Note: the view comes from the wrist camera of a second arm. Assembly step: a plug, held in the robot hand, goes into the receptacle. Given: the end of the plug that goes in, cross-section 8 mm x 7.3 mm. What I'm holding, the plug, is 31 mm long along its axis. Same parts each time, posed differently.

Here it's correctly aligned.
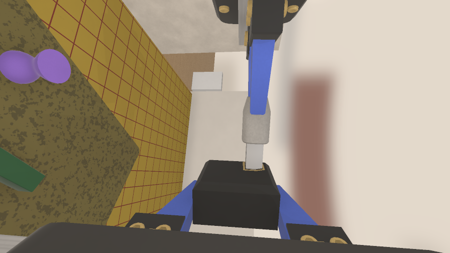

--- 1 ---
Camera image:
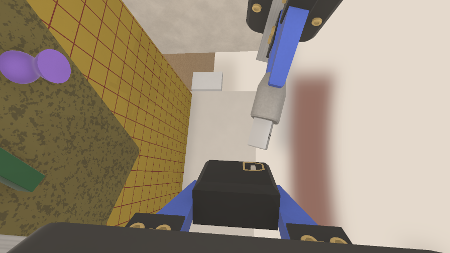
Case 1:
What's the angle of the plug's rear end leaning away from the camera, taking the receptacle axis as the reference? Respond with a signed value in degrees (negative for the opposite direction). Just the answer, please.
16
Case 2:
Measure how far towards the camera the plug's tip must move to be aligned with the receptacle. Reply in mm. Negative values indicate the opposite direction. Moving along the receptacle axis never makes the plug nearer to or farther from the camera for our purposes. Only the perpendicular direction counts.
-6
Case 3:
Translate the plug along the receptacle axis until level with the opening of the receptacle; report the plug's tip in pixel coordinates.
(256,171)
